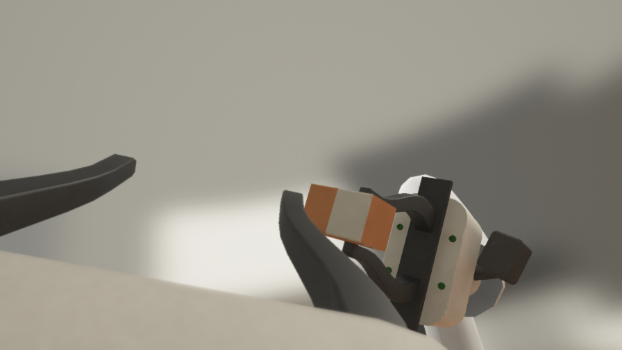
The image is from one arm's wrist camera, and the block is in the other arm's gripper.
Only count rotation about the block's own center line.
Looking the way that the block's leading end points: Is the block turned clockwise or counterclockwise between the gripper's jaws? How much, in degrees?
0°
